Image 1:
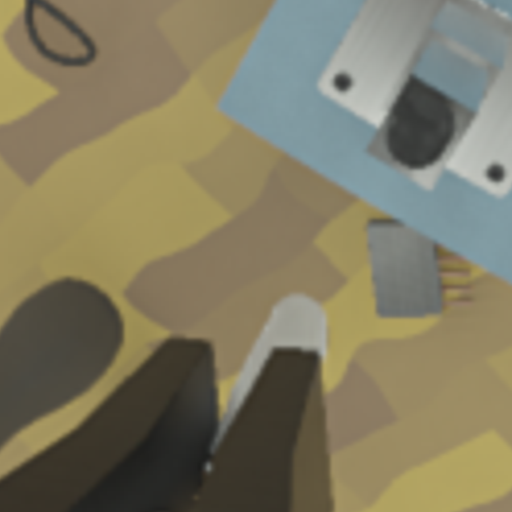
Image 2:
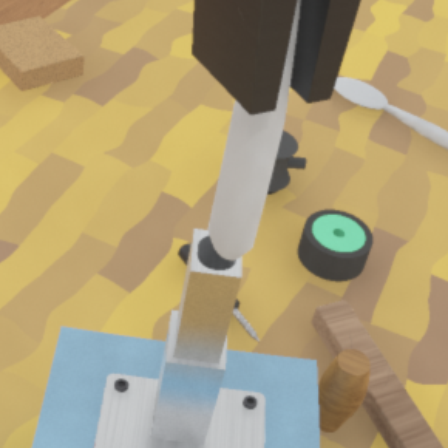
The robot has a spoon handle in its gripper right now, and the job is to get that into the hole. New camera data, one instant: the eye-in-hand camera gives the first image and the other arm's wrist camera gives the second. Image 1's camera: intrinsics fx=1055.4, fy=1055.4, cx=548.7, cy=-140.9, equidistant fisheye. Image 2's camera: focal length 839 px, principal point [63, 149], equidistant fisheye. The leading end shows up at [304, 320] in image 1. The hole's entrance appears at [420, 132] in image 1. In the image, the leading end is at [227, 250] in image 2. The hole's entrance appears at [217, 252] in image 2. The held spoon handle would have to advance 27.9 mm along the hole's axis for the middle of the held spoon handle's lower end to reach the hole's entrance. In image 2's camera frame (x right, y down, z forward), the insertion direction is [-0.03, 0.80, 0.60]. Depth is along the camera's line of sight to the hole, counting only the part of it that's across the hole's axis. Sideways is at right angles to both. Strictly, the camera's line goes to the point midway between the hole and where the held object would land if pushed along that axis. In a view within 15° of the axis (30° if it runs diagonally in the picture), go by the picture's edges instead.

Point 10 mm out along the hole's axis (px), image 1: [413, 148]
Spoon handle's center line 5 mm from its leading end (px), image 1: [299, 331]
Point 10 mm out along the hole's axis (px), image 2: [223, 224]
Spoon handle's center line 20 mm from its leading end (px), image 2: [245, 175]
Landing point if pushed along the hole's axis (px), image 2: [208, 332]
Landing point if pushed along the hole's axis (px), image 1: [337, 257]
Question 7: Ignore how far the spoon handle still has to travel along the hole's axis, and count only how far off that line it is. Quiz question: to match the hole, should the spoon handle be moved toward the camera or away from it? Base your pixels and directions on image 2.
Away from it
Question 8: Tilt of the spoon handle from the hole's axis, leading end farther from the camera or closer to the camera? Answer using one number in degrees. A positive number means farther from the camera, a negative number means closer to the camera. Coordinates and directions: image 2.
-5
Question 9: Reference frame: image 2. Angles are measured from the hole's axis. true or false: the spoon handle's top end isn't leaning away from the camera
false
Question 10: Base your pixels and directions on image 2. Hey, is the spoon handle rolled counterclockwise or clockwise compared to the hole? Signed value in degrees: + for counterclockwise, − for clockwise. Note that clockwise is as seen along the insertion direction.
35
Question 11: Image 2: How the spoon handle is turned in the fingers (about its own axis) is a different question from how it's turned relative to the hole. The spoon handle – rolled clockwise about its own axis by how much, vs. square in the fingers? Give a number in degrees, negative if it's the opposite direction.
-4
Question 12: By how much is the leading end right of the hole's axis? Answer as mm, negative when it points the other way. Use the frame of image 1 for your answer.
-3.1
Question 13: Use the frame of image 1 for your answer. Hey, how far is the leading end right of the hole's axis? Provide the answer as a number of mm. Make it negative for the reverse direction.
-3.1
